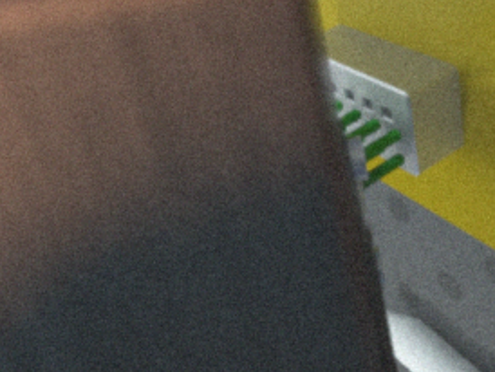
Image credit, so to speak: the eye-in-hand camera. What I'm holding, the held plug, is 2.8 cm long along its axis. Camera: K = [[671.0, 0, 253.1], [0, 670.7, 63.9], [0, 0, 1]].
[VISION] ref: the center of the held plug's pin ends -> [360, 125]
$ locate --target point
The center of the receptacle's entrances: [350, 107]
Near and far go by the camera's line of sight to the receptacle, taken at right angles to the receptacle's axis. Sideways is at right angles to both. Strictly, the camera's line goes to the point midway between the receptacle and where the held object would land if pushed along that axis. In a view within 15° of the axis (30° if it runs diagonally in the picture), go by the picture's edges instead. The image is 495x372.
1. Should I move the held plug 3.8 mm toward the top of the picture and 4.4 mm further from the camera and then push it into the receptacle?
Yes. It's already straight, so go ahead.
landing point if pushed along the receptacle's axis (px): [371, 118]
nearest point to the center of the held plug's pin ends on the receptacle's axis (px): [339, 113]
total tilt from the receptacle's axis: 0 deg
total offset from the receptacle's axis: 5.8 mm
